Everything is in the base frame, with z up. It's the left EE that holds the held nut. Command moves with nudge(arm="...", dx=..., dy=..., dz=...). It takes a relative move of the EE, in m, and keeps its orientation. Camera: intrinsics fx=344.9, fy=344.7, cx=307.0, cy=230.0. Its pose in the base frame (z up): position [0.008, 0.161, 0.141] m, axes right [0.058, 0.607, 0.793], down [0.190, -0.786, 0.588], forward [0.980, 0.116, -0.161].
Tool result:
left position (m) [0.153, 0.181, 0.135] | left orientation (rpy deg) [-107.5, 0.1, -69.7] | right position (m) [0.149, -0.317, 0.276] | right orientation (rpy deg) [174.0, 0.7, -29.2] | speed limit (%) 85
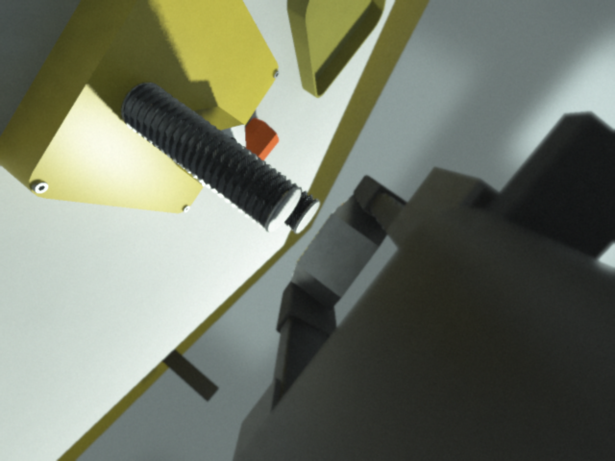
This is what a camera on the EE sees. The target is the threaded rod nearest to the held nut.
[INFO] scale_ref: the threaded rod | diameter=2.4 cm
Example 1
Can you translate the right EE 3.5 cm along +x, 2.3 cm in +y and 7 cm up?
nudge(arm="right", dx=0.035, dy=0.023, dz=0.070)
